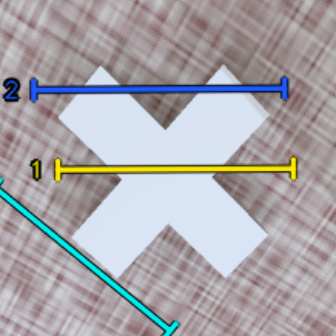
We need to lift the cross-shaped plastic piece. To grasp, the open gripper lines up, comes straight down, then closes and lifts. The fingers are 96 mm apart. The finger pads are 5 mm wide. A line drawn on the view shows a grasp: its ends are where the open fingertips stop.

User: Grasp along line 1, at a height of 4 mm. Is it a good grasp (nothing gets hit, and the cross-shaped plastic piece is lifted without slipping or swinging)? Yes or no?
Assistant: Yes
